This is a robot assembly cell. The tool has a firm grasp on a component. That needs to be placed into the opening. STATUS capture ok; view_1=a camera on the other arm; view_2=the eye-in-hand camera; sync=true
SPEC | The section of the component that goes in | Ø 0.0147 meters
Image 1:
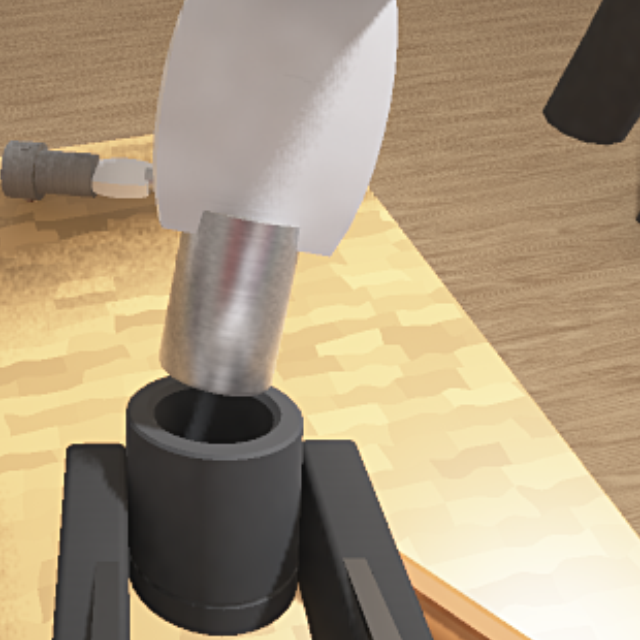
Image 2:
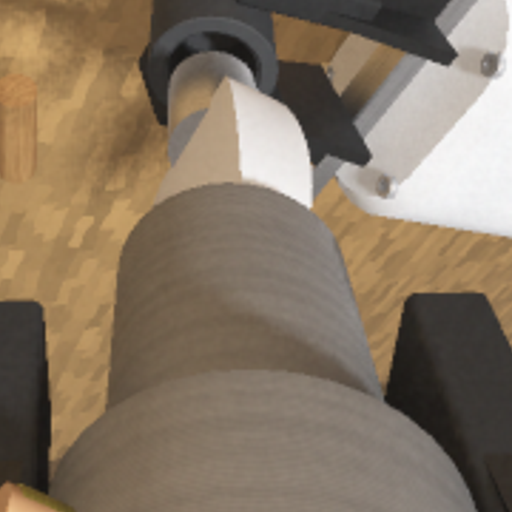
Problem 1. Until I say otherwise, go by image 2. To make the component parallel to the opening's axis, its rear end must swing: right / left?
left
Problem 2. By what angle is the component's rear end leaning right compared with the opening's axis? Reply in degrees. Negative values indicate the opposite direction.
2
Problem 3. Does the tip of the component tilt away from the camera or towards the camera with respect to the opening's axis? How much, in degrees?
away, 11 degrees
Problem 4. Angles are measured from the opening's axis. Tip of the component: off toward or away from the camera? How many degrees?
Away, 11°
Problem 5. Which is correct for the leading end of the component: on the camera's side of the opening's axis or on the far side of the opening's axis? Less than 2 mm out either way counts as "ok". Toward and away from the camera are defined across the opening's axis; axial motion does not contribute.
ok
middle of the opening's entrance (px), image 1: (213, 408)
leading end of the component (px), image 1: (213, 372)
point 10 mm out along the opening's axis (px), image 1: (214, 335)
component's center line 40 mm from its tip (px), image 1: (275, 59)
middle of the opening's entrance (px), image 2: (211, 72)
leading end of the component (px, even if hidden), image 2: (212, 89)
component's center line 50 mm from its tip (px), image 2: (229, 274)
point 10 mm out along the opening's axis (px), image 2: (212, 108)
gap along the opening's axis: 4.9 mm
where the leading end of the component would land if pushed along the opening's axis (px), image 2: (211, 72)
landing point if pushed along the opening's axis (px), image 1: (213, 408)
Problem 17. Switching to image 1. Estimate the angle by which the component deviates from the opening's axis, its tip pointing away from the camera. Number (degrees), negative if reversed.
-5
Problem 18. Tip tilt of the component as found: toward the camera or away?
As found, the tip is tilted 5° toward the camera.
